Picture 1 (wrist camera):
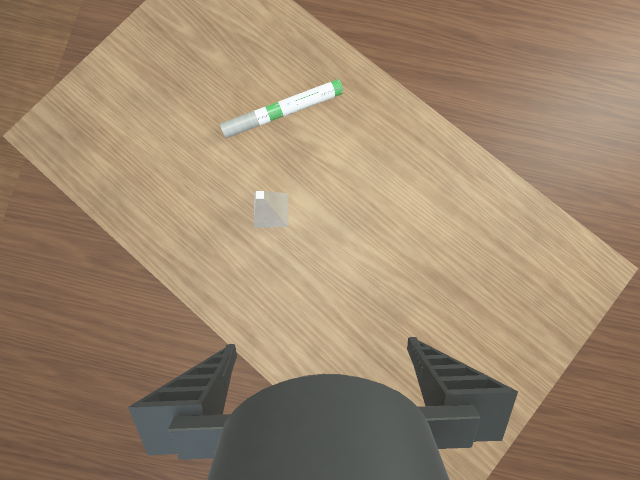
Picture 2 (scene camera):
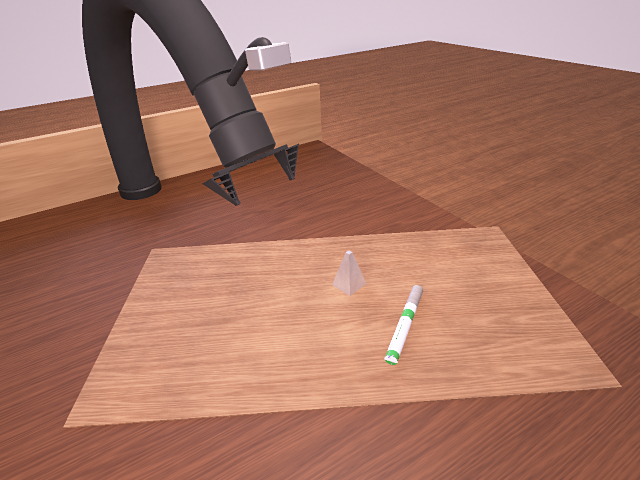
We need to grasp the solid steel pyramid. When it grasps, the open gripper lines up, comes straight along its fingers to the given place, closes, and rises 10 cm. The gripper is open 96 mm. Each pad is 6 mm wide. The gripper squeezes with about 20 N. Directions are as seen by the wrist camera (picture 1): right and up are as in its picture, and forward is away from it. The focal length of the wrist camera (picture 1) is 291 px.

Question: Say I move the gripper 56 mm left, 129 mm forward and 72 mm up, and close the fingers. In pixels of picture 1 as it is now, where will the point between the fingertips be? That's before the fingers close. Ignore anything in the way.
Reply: [265, 227]

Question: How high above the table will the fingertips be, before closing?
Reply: 23 mm

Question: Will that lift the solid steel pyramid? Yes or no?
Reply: No
